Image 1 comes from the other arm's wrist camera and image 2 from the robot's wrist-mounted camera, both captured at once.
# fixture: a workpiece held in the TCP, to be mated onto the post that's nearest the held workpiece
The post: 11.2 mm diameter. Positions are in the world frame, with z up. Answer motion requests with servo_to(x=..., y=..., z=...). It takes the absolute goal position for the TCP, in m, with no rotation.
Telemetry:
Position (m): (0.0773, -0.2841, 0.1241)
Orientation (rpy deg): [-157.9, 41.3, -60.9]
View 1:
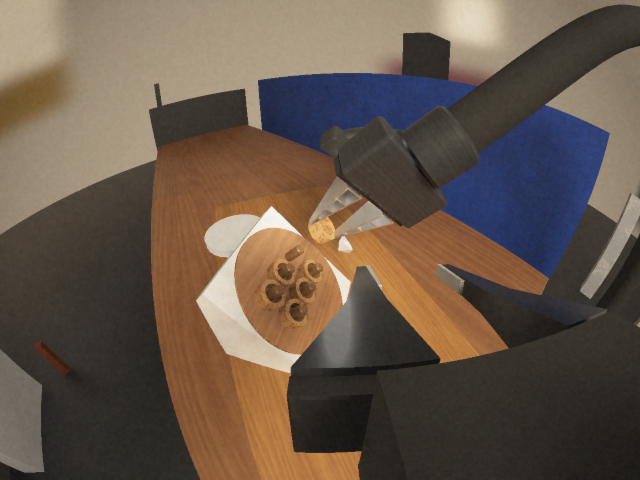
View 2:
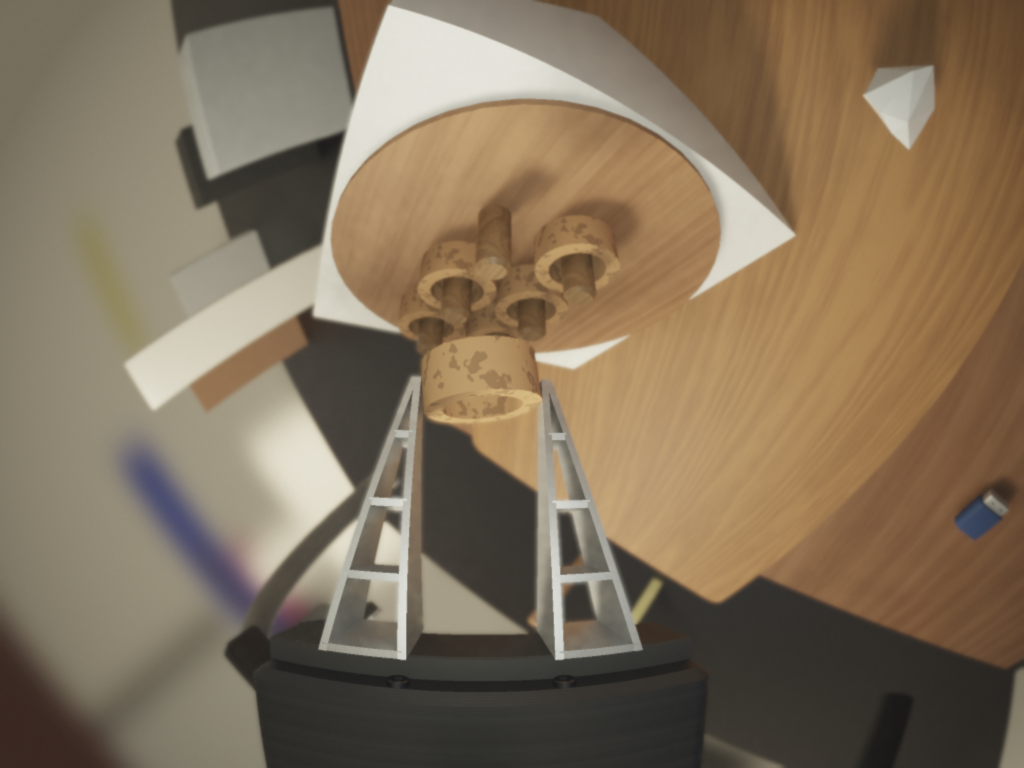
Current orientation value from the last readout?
[-157.9, 41.3, -60.9]

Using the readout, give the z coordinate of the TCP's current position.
0.1241 m

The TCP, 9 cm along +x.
servo_to(x=0.1673, y=-0.2841, z=0.1241)
